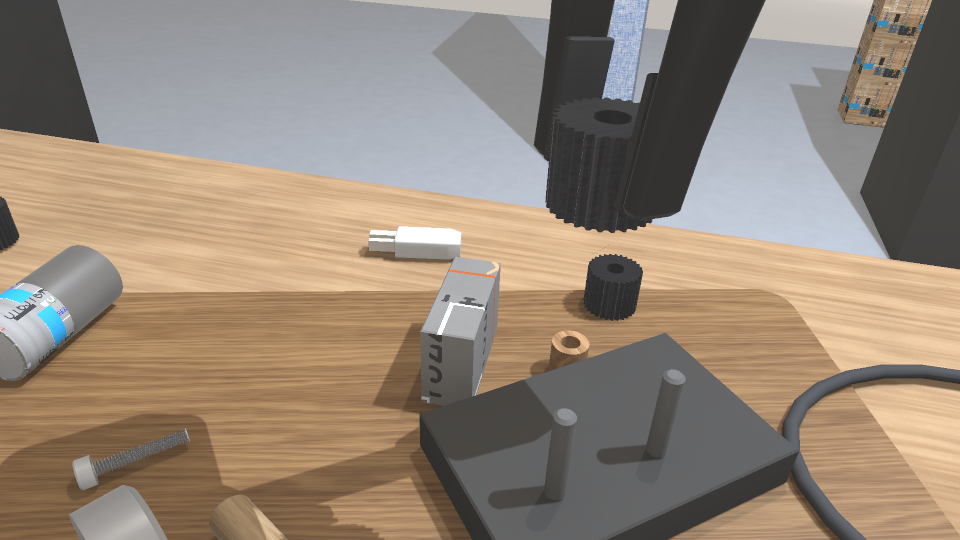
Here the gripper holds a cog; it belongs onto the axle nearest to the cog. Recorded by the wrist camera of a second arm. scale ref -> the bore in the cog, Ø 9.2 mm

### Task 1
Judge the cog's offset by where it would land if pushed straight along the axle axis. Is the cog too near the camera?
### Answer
Yes
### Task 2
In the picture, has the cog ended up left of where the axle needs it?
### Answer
No
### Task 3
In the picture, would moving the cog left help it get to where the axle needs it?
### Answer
Yes
